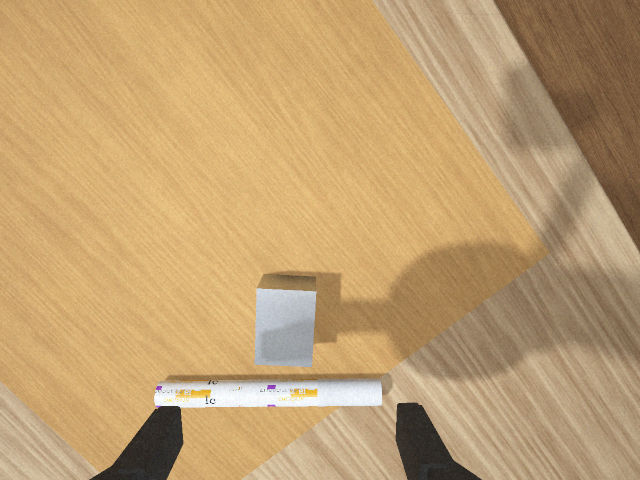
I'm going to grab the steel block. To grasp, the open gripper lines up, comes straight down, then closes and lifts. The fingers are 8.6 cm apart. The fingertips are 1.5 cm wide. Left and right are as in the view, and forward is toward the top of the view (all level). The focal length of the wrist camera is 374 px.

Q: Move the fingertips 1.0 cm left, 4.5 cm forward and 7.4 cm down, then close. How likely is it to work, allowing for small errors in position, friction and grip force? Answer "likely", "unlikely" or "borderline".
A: borderline
